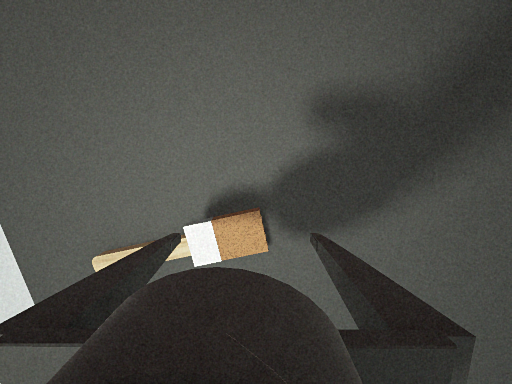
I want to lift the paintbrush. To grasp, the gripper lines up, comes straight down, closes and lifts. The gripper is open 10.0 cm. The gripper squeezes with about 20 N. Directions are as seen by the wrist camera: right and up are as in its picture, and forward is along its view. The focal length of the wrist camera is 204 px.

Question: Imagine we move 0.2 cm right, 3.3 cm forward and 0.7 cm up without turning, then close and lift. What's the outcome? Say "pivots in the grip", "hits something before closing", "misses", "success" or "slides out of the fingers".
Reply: hits something before closing

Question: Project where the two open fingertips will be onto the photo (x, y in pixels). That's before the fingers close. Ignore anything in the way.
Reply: (196, 221) and (303, 221)

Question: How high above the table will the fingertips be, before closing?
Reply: 0.7 cm
